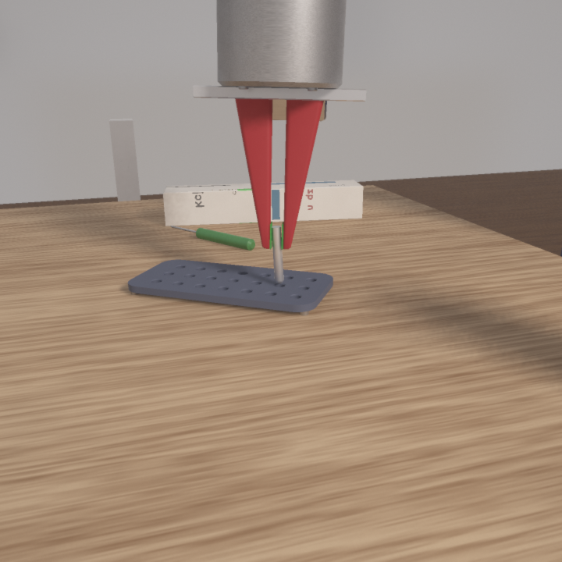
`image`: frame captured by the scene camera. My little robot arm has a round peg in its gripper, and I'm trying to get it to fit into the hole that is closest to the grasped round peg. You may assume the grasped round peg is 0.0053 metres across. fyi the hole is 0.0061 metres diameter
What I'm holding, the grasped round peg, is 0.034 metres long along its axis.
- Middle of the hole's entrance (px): (279, 285)
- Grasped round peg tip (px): (279, 283)
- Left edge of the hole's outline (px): (274, 285)
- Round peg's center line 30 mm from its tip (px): (276, 233)
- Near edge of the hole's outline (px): (279, 287)
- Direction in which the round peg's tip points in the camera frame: [0.05, 0.94, 0.34]
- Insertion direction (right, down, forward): [0.01, 0.94, 0.33]
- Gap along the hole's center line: 1.1 mm
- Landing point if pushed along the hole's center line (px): (279, 285)
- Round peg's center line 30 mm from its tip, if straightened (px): (278, 232)
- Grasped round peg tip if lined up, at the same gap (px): (279, 283)
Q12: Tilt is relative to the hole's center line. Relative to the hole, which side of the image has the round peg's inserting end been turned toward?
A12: Right
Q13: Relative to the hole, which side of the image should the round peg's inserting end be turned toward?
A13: Left
